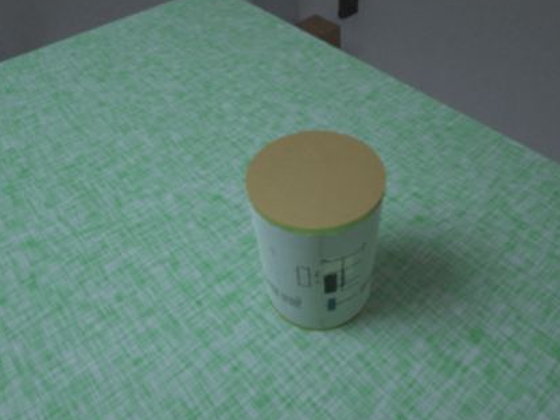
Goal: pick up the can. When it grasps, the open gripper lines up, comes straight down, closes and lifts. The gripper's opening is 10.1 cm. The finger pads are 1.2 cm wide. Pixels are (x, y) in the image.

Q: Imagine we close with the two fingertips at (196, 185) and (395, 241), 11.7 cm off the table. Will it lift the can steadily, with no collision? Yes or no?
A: No
